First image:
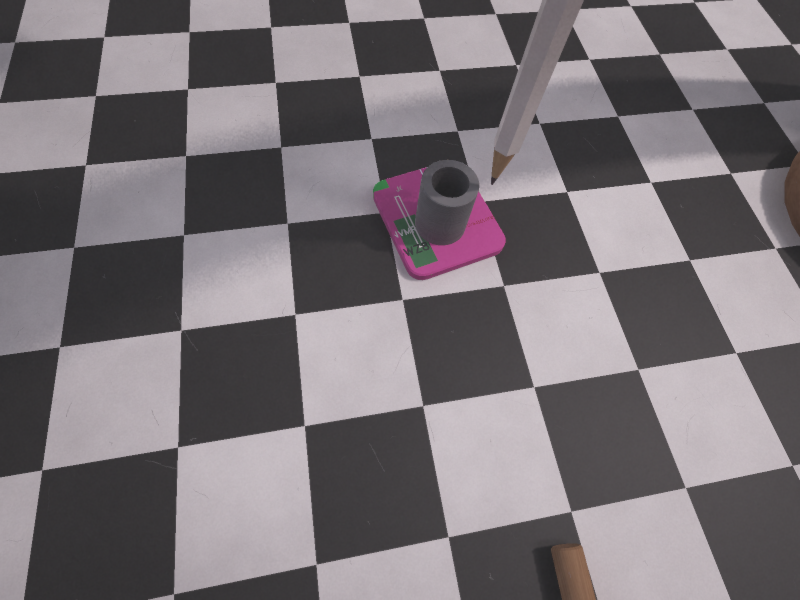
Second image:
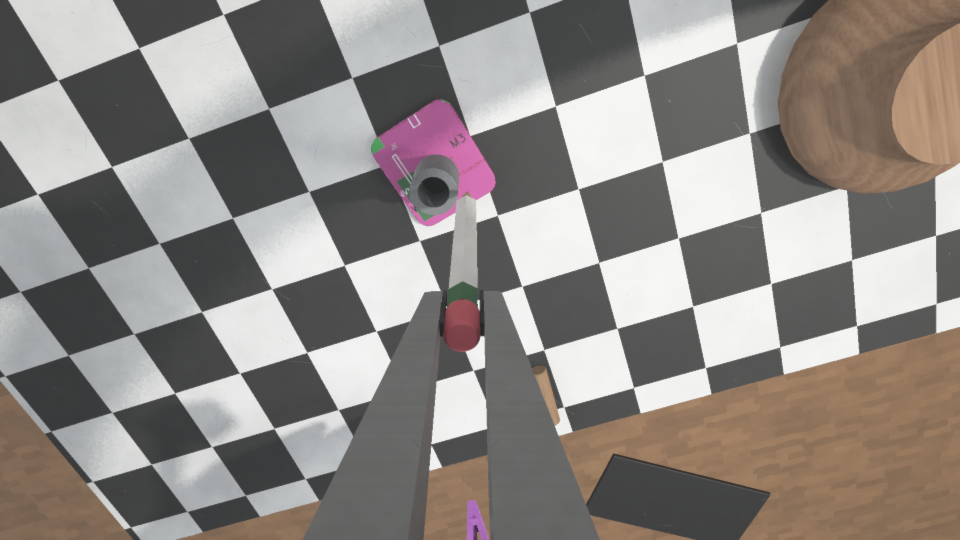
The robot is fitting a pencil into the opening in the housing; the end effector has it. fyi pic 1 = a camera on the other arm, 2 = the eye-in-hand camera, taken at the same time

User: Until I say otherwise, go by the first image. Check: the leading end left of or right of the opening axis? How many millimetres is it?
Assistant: right, 17.4 mm
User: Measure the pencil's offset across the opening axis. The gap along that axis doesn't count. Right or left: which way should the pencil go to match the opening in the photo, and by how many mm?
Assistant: Left, 17.4 mm
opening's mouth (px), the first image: (450, 182)
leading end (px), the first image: (491, 183)
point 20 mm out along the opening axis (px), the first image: (458, 149)
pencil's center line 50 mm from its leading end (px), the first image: (530, 84)
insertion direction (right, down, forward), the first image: [-0.06, 0.40, 0.91]
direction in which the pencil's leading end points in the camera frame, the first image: [-0.06, 0.40, 0.91]
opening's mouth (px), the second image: (433, 192)
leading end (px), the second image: (467, 192)
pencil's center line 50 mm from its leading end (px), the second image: (465, 224)
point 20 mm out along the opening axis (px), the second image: (430, 204)
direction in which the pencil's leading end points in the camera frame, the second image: [-0.01, -0.41, 0.91]
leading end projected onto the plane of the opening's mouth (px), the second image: (467, 191)
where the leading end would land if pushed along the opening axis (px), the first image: (490, 187)
